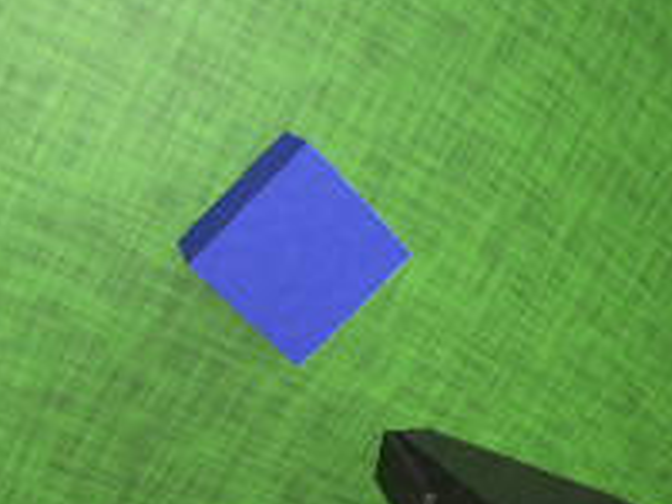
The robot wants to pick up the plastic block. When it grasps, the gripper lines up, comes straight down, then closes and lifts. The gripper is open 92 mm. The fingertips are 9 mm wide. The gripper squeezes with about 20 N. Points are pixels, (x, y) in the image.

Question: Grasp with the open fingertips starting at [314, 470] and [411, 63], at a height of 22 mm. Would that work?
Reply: No
